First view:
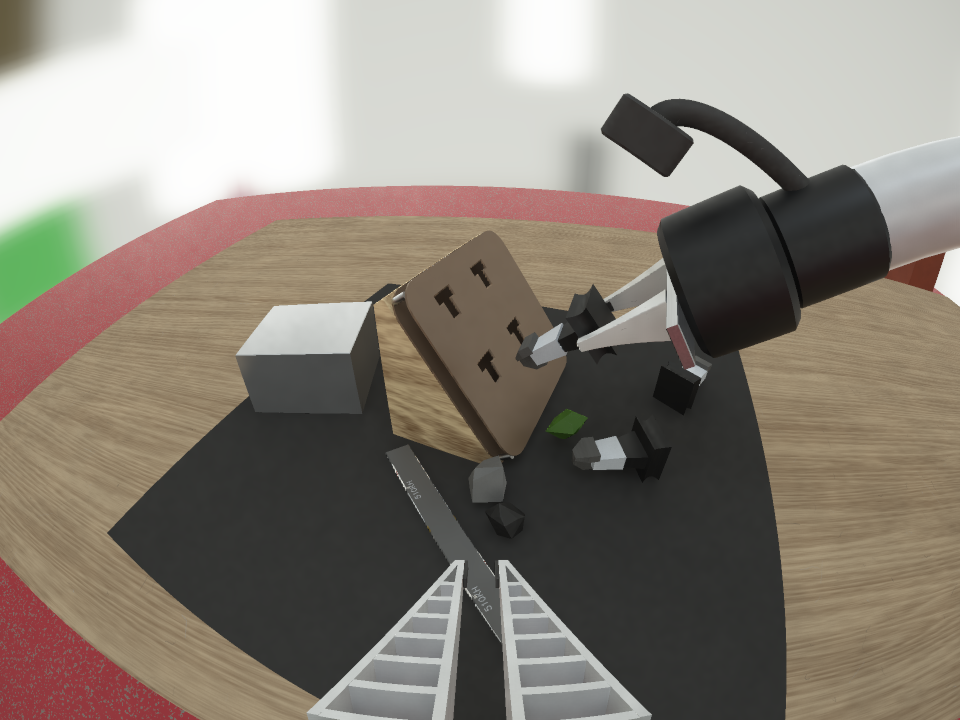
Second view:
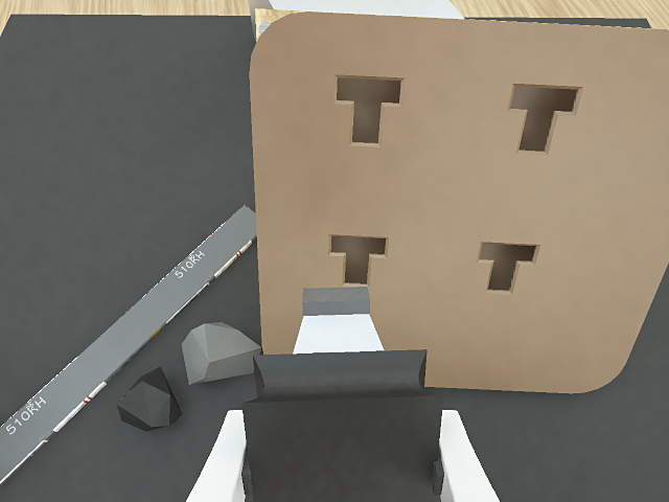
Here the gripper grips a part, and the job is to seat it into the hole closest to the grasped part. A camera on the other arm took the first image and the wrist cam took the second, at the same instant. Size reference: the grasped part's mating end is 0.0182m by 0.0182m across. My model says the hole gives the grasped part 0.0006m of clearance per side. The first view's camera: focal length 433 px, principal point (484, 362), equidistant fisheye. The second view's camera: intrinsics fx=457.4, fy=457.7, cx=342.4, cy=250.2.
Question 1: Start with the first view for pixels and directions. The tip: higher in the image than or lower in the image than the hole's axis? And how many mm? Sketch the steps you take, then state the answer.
Tip at (520, 360), hole at (491, 368)
Gap along the axis ≈ 28.6 mm
Pushed straight in, it lands at (486, 372)
Its miss has a component of 2.1 px toward the bottom of the picture
Scale that way ≈ 1.47 px/mm
Offset = 2.1 / 1.47 = 1.4 mm
Answer: 1.4 mm lower

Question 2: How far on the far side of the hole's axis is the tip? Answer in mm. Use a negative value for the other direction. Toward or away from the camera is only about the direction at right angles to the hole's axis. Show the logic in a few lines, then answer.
The first view: tip at (520, 360), hole at (491, 368)
The second view: tip at (335, 302), hole at (357, 262)
Let g be the gap along the axis, d the offset away from the first view's camera, and s the offset downward in the first view
s ≈ 1.4 mm
In the first view it looks 19.2 mm out along the axis: 0.81 g + 0.58 d = 19.2
In the second view it looks -7.0 mm across the axis (right is positive): 0.9 d - 0.43 s = -7.0
Solving: g = 28.8 mm, d = -7.1 mm
Answer: -7.1

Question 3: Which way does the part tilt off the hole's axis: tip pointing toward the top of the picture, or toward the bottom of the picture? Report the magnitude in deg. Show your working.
Tip at (520, 360)
50 mm back along its center line: (587, 327)
If it were straight, that would be at (589, 334)
The difference has a component of 8.3 px toward the top of the picture
At about 1.73 px/mm, that's 8.3 / 1.73 = 4.8 mm
Its rear end leans asin(4.8 / 50) = 6° that way, so its tip points toward the bottom of the picture
Answer: 6° down

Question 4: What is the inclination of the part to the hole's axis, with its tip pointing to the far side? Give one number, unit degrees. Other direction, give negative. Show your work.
Tip at (520, 360)
50 mm back along its center line: (587, 327)
If it were straight, that would be at (589, 334)
The difference has a component of 0.7 px to the far side
At about 0.63 px/mm, that's 0.7 / 0.63 = 1.1 mm
Its rear end leans asin(1.1 / 50) = 1° that way, so its tip points to the near side
Answer: -1
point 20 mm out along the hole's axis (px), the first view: (514, 359)
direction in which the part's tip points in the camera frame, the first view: [-0.73, 0.38, 0.56]
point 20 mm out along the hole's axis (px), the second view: (357, 292)
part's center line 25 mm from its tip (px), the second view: (337, 350)
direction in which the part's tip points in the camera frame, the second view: [-0.04, -0.39, 0.92]
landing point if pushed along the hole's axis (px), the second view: (337, 258)

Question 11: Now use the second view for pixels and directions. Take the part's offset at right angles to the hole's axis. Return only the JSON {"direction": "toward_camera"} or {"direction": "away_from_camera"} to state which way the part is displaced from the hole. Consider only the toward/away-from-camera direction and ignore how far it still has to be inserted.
{"direction": "toward_camera"}

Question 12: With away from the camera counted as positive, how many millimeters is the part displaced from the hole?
-1.4 mm
